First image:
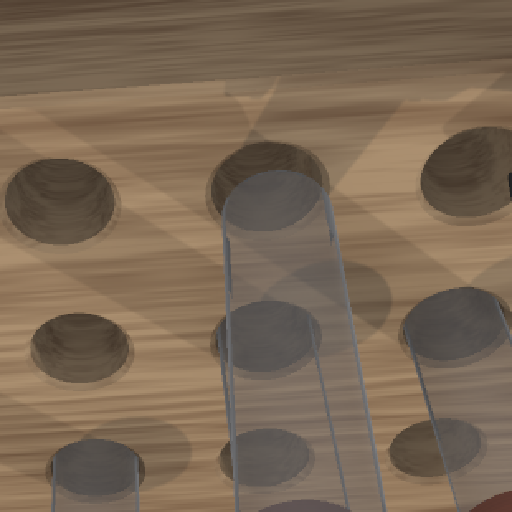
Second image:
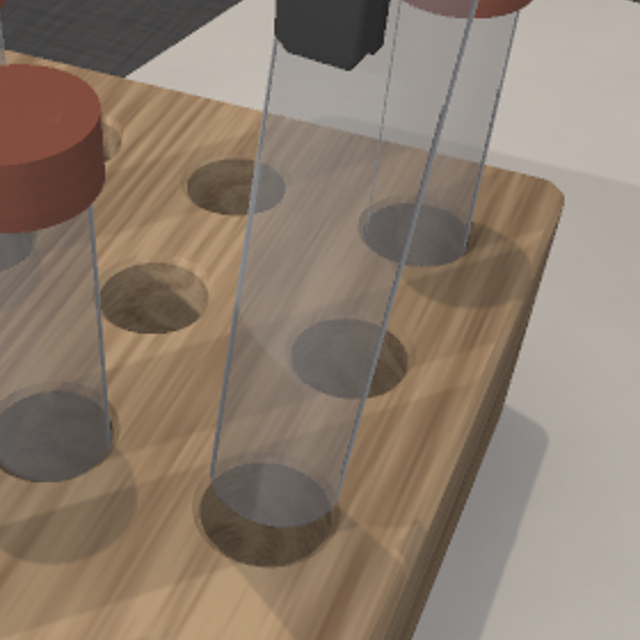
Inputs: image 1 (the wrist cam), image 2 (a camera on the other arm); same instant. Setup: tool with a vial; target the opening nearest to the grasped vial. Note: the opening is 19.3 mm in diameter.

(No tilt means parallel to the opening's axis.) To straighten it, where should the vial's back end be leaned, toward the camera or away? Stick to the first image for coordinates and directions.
It should be leaned away from the camera.
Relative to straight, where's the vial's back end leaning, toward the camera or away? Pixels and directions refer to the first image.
It's leaning toward the camera.
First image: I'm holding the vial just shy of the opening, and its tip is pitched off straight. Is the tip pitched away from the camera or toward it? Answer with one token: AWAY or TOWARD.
AWAY
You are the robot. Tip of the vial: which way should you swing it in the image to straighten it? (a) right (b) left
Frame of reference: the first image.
b
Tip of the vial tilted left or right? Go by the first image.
Right
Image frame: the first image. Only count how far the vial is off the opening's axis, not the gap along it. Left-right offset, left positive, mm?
-0.9 mm
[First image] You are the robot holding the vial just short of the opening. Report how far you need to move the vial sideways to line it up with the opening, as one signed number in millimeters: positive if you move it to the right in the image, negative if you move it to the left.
-0.9 mm
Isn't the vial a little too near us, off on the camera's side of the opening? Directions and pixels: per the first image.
Yes
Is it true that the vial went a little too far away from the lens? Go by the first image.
No
